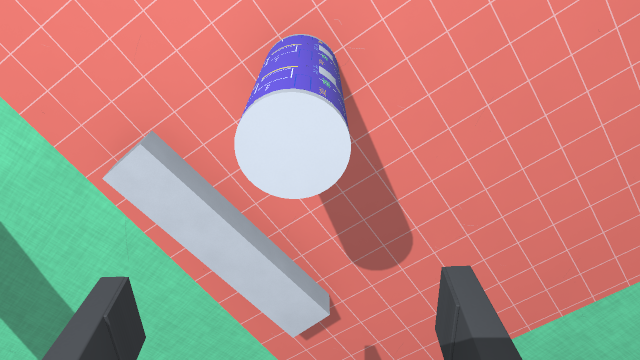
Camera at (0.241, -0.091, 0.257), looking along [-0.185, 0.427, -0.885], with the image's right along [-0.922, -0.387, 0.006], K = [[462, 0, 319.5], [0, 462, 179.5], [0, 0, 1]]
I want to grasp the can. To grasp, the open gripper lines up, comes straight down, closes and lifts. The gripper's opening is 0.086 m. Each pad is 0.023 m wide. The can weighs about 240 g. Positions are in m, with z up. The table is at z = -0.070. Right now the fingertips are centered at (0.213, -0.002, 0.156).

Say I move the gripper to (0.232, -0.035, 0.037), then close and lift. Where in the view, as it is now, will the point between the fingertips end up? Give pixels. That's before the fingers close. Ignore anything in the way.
(288, 68)

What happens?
It slips out as the fingers close.

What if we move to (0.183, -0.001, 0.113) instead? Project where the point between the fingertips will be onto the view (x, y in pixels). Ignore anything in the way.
(366, 247)

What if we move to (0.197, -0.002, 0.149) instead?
(338, 303)
